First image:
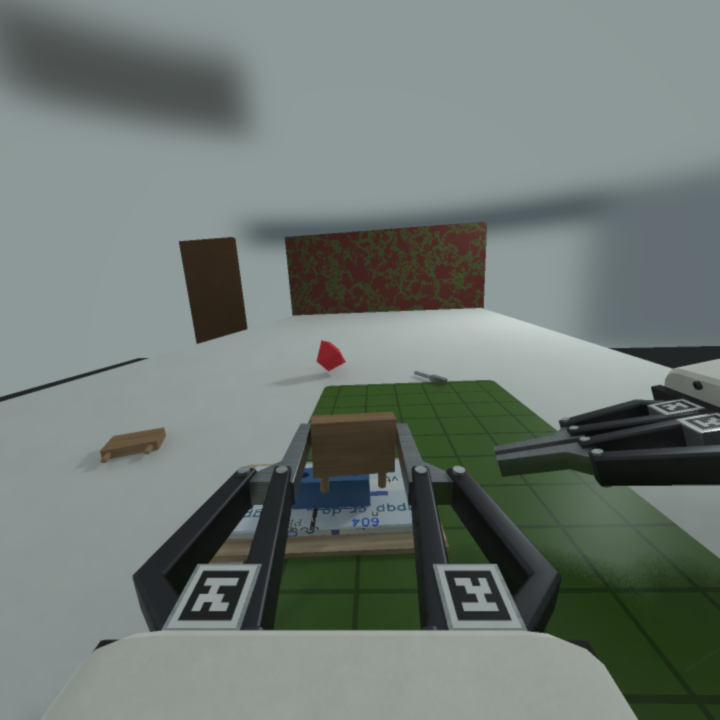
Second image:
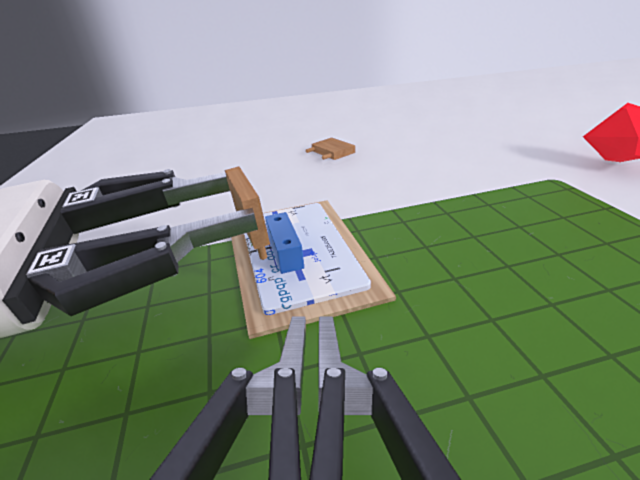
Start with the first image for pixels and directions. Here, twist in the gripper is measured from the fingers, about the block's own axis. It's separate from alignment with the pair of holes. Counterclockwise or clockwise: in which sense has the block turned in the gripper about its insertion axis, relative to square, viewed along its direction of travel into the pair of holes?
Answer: Counterclockwise

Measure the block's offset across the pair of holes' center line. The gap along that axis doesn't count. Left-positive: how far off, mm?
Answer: -13 mm

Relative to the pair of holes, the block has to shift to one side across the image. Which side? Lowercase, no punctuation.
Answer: left

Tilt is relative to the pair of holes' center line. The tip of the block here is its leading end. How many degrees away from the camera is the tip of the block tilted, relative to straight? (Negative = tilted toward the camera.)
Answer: 3°

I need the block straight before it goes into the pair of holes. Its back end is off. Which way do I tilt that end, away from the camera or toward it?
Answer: Away from the camera.

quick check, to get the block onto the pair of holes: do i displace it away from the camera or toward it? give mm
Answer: away from the camera, 21 mm

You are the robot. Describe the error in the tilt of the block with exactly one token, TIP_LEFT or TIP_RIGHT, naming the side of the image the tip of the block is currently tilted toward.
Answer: TIP_LEFT

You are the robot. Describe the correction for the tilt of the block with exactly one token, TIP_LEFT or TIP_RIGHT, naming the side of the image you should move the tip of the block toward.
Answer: TIP_RIGHT

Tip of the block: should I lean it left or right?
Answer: Right.

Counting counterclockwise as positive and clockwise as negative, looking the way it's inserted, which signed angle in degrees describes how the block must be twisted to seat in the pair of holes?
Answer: -7°
